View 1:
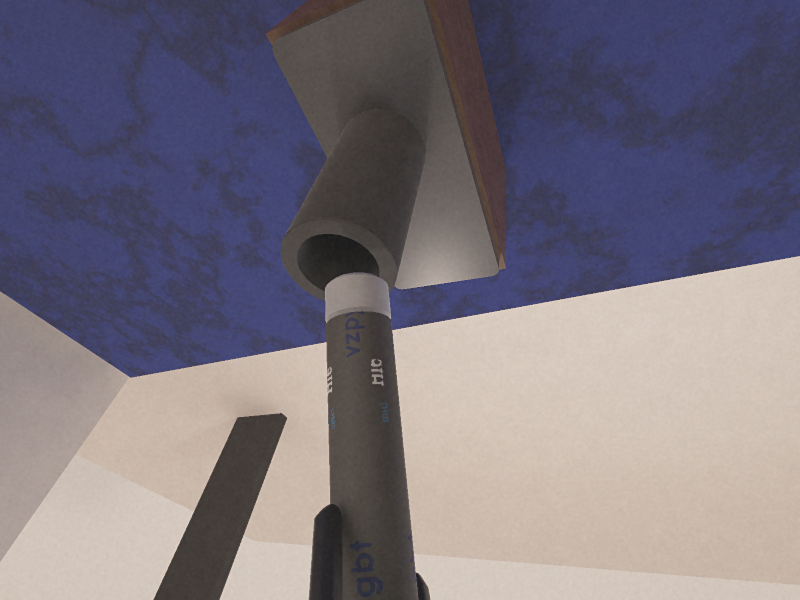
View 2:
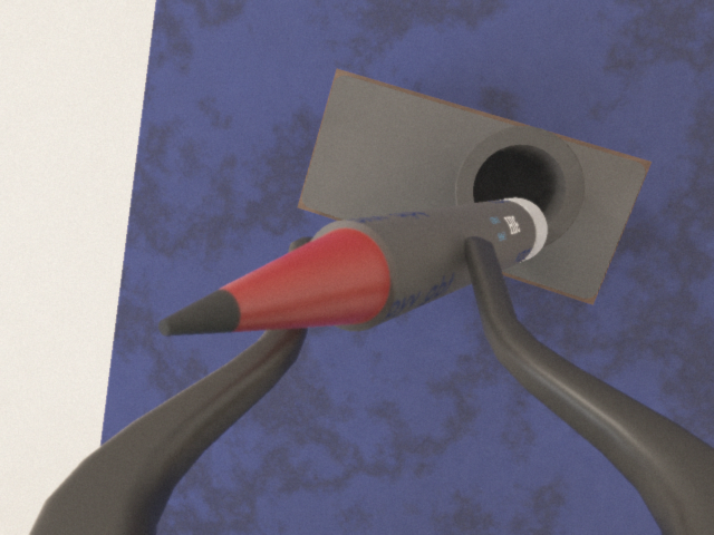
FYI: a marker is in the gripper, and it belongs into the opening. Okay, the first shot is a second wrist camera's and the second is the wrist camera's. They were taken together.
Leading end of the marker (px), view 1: (356, 285)
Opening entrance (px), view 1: (338, 267)
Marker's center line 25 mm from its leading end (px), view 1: (363, 398)
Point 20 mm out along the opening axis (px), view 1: (313, 330)
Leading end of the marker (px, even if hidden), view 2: (516, 229)
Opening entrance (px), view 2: (518, 190)
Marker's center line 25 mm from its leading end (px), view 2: (473, 241)
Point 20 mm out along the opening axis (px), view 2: (529, 192)
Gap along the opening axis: 9 mm
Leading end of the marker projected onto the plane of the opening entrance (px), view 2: (512, 226)
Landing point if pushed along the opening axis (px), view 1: (365, 257)
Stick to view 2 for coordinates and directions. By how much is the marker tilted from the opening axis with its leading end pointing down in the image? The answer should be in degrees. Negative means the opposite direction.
-0.6
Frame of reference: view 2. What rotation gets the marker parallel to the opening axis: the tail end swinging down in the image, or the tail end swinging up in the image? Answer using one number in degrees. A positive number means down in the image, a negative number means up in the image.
-0.6
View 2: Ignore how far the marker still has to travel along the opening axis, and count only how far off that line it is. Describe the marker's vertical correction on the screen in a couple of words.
Move it up
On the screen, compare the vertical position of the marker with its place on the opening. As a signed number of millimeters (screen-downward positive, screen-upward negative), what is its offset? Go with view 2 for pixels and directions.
+8 mm
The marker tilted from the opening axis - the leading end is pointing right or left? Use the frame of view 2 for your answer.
Right
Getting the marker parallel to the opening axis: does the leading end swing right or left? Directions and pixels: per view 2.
Left
